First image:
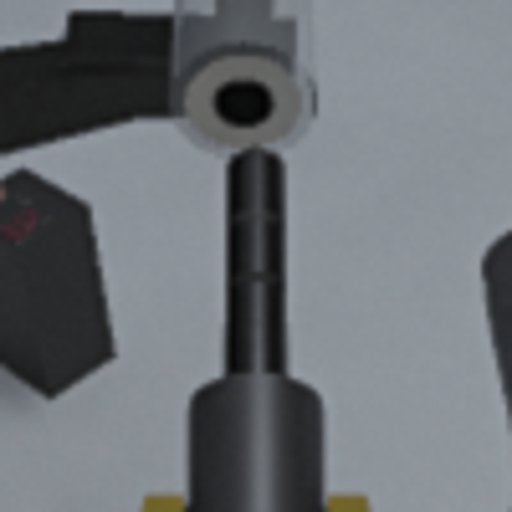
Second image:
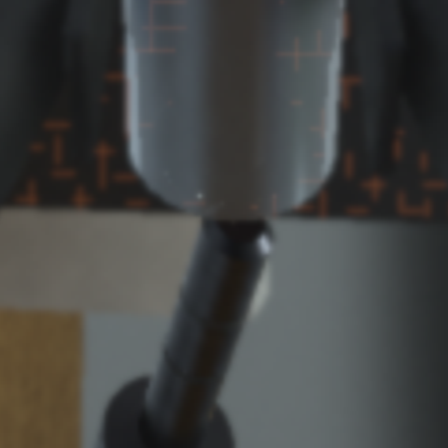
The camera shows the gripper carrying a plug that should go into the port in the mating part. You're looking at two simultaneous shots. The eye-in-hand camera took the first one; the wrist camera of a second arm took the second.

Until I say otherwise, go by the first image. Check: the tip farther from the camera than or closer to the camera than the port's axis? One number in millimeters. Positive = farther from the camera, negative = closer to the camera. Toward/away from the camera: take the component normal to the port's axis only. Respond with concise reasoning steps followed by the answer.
The first image: tip at (255, 160), port at (243, 103)
The second image: tip at (240, 222), port at (231, 139)
Let g be the gap along the axis, d the offset away from the first image's camera, and s the offset to the right in the first image
s ≈ 1.3 mm
In the first image it looks 5.9 mm out along the axis: 0.61 g + 0.79 d = 5.9
In the second image it looks 0.8 mm across the axis (right is positive): -1.0 d = 0.8
Solving: g = 10.7 mm, d = -0.8 mm
Final answer: -0.8
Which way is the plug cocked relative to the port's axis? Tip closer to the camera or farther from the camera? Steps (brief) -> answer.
Tip at (255, 160)
30 mm back along its center line: (255, 406)
If it were straight, that would be at (257, 365)
The difference has a component of 46.5 px farther from the camera
At about 7.17 px/mm, that's 46.5 / 7.17 = 6.5 mm
Its tail end leans asin(6.5 / 30) = 13° that way, so its tip points closer to the camera
Final answer: closer
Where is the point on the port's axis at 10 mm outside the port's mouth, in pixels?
(243, 160)
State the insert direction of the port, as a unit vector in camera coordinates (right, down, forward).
[0.00, -0.70, 0.71]
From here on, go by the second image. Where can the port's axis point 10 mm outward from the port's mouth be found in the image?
(230, 226)
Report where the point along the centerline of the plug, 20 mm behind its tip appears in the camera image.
(190, 369)
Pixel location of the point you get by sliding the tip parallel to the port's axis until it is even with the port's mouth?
(241, 128)
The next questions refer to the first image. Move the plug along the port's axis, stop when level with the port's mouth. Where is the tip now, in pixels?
(255, 97)
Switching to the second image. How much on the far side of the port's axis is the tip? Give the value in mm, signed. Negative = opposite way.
1.3
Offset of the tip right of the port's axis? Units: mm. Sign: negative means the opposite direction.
0.8
